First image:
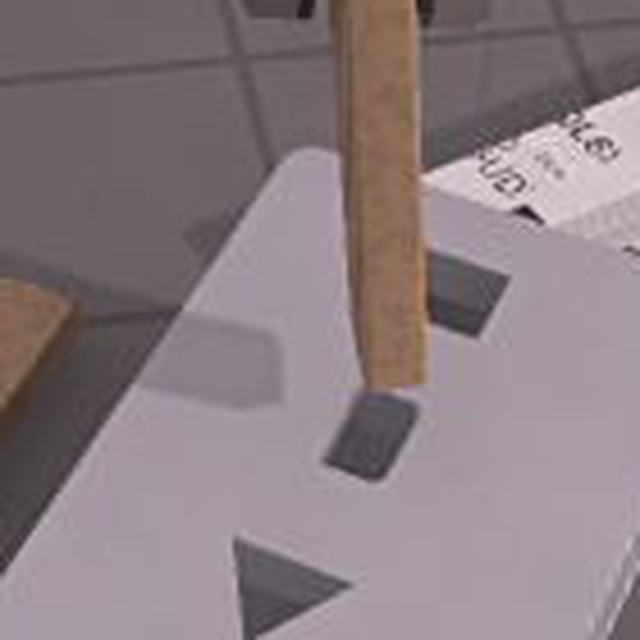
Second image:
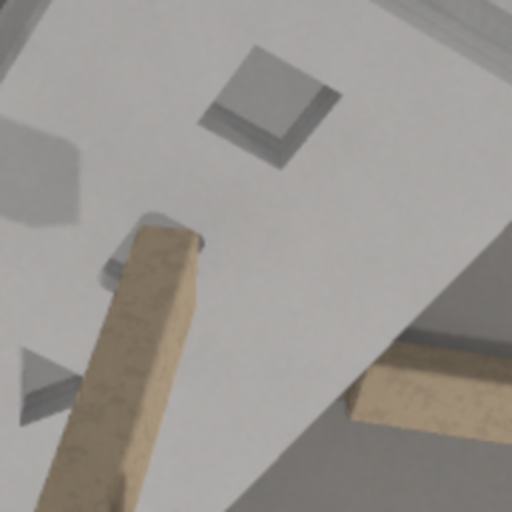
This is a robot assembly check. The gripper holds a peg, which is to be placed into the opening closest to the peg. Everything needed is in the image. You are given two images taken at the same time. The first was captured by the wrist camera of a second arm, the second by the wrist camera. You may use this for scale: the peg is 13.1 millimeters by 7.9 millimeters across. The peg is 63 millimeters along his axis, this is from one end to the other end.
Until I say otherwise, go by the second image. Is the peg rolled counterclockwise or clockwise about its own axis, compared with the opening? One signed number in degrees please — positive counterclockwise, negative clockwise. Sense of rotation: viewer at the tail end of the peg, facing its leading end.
32

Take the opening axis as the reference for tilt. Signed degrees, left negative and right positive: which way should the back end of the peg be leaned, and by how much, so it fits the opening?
+8°

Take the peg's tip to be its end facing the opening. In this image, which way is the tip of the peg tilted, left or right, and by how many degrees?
Right, 8 degrees

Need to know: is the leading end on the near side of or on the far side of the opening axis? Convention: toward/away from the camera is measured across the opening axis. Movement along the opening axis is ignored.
near side

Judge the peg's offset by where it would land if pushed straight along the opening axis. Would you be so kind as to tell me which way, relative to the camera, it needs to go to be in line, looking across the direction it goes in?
Away from the camera
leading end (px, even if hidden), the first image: (389, 355)
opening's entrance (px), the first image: (367, 432)
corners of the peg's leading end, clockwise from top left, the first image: (357, 327), (407, 319), (422, 385), (371, 393)
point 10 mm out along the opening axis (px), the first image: (376, 377)
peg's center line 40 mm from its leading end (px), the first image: (375, 91)
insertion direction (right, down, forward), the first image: [-0.02, 0.53, 0.85]
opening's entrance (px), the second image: (150, 261)
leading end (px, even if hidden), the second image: (167, 266)
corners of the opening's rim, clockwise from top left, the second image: (148, 206), (210, 239), (151, 312), (91, 282)
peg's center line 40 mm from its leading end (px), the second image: (100, 469)
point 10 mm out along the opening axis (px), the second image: (146, 306)
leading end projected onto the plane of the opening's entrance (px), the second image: (170, 230)
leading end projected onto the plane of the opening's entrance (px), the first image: (382, 401)

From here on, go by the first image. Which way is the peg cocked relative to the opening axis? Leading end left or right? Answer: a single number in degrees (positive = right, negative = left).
8
